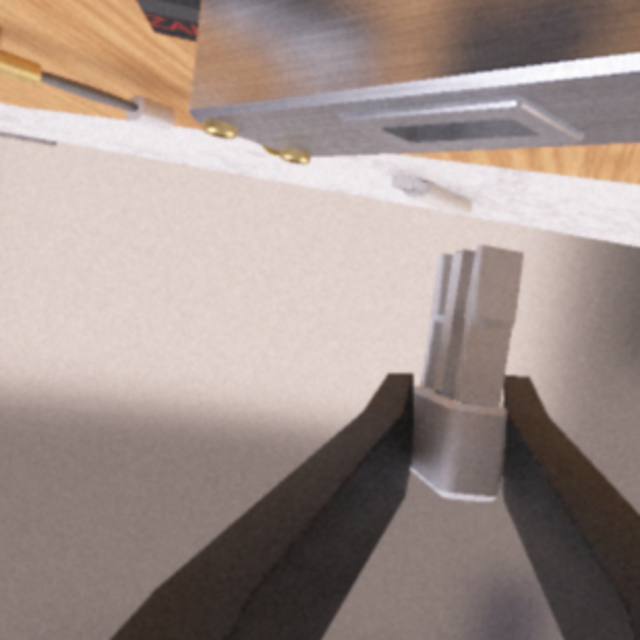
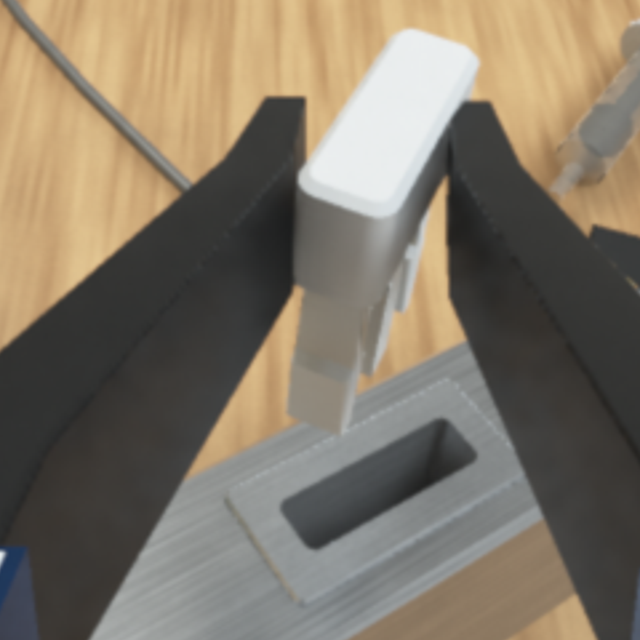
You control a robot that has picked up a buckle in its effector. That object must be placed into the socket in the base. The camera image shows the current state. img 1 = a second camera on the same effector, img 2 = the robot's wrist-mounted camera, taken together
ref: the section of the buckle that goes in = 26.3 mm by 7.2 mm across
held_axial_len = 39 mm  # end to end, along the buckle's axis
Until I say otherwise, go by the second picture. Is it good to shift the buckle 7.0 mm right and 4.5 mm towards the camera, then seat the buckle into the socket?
Not yet. Turn the buckle 33.3° clockwise, as seen from its tail end. Then make that move, and slide it straight in.
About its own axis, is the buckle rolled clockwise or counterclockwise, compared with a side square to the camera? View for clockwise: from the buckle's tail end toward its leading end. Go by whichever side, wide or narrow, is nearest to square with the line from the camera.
clockwise
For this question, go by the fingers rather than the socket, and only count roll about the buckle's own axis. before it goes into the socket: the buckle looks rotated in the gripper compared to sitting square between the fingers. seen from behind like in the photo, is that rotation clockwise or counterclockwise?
clockwise
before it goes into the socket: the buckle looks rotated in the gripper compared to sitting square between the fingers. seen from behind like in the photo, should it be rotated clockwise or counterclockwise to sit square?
counterclockwise
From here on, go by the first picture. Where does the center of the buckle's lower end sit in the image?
[479, 253]
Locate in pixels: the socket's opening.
[456, 131]
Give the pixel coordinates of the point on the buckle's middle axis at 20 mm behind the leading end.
[460, 372]
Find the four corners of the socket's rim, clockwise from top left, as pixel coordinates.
[377, 128], [510, 118], [542, 135], [411, 142]
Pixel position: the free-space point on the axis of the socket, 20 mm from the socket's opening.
[437, 258]
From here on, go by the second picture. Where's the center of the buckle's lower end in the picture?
[350, 354]
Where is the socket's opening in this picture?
[381, 480]
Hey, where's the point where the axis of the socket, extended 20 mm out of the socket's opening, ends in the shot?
[404, 382]
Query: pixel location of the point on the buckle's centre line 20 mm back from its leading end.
[372, 238]
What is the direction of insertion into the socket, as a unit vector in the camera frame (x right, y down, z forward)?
[-0.13, 0.75, 0.65]
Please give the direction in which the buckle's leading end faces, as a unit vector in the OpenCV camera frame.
[-0.13, 0.75, 0.65]
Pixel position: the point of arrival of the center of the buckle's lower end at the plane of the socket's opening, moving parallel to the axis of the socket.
[334, 440]
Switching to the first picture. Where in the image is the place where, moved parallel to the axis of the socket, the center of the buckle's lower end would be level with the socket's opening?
[495, 146]
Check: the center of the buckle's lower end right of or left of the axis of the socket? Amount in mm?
6.6 mm right
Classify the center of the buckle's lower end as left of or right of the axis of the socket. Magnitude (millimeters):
6.6 mm right
